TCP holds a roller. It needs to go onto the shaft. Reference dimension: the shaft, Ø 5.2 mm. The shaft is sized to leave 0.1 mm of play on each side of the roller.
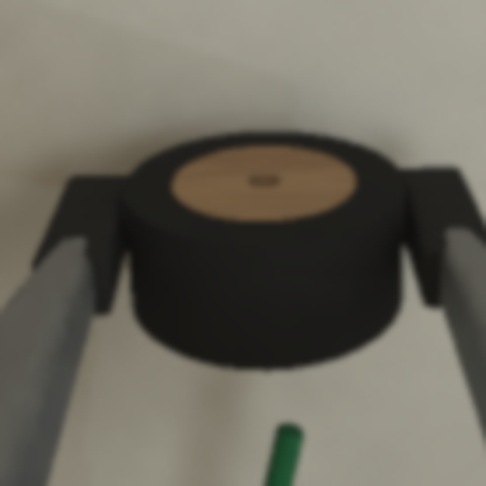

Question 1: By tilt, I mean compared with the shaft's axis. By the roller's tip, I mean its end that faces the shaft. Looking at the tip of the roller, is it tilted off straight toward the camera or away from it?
Toward
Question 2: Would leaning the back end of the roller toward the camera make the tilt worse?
No
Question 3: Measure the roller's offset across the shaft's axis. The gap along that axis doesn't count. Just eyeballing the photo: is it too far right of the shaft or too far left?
It's too far left.
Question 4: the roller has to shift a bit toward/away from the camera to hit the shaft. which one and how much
away, 2.3 mm
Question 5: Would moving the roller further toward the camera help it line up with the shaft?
No
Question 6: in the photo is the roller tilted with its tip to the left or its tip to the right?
right
